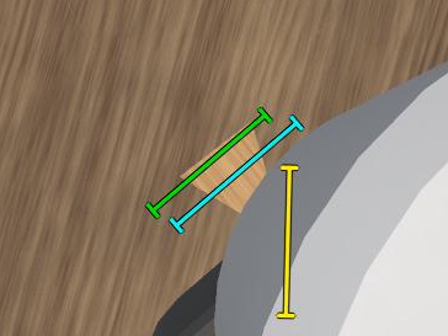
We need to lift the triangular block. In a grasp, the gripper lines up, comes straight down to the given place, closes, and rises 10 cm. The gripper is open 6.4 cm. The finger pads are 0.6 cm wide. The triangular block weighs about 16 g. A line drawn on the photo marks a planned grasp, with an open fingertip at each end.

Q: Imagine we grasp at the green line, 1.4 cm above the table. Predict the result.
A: It's held firmly, and lifts cleanly.
